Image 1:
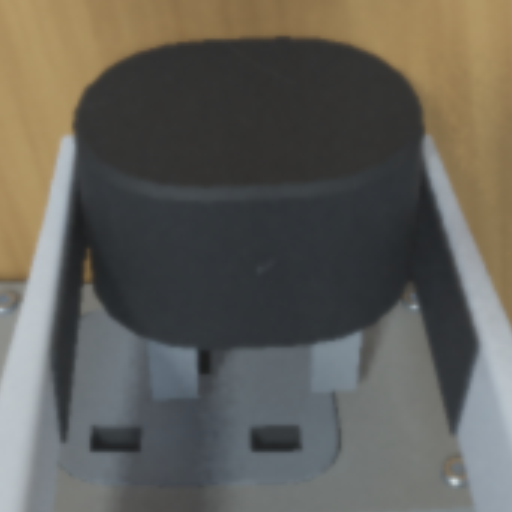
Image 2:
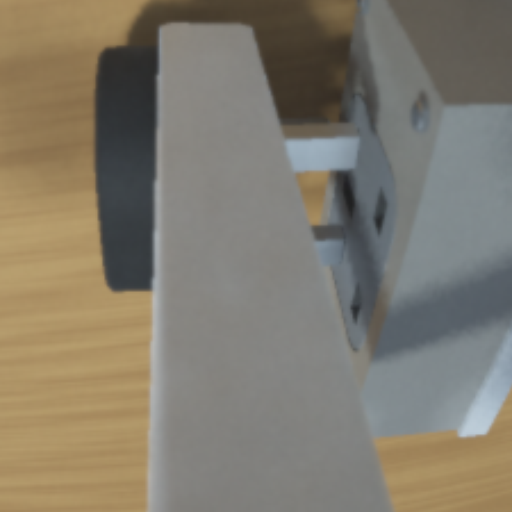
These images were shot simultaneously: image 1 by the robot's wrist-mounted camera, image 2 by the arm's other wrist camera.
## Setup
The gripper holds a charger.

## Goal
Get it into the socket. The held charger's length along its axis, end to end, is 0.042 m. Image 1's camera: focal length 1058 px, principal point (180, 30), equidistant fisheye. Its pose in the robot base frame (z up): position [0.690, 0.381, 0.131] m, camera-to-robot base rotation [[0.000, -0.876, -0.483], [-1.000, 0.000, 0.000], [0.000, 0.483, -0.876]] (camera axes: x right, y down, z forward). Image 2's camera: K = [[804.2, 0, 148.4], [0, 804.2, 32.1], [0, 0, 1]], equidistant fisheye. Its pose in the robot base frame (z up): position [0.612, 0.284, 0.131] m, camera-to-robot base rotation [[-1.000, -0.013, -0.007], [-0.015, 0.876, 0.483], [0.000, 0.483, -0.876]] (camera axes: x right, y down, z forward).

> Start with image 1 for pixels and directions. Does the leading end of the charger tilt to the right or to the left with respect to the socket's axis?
right
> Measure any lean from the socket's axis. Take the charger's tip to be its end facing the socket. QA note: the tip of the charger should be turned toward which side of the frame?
Left
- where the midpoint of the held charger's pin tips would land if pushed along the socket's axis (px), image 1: (250, 354)
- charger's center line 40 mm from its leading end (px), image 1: (248, 114)
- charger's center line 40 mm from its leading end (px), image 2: (113, 171)
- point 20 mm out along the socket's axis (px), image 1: (196, 289)
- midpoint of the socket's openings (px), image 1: (195, 389)
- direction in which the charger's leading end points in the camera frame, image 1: [0.05, 0.87, 0.48]
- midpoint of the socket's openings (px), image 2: (356, 222)
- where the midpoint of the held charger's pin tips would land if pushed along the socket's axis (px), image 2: (356, 162)
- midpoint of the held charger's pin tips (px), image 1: (250, 340)
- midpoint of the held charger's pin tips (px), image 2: (339, 162)
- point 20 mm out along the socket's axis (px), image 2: (245, 225)
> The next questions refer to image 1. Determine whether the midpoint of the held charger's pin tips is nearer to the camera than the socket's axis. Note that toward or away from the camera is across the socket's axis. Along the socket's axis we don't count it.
no
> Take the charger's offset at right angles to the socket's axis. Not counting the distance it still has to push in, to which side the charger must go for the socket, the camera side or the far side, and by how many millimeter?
To the camera side, 7 mm.
